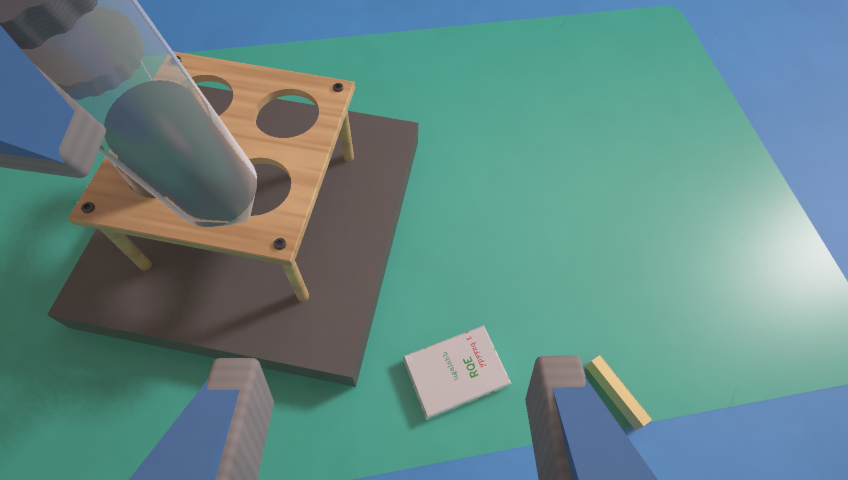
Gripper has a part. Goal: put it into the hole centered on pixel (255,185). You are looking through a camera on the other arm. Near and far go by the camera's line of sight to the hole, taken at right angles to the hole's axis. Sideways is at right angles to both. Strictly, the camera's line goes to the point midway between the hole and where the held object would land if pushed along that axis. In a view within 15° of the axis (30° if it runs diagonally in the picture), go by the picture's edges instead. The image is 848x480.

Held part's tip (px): (240, 215)
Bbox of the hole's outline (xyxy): [219, 157, 291, 215]
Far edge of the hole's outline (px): (243, 160)
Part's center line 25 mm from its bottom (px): (210, 182)
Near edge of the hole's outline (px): (268, 212)
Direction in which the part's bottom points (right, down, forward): [0.02, 0.33, 0.95]
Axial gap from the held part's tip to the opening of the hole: 13 mm
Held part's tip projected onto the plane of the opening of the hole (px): (250, 234)
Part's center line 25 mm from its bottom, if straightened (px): (216, 169)
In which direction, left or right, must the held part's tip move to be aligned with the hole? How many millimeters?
9 mm right
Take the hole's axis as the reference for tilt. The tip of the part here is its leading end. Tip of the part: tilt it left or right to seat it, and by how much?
Left by 7.1°
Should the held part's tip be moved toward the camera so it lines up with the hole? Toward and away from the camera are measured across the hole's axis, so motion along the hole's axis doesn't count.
No
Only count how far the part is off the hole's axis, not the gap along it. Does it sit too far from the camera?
No.
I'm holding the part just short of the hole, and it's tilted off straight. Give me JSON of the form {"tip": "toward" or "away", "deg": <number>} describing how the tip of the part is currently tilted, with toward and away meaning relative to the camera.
{"tip": "away", "deg": 7.0}
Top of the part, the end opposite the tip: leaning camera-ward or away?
Camera-ward
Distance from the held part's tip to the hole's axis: 20 mm
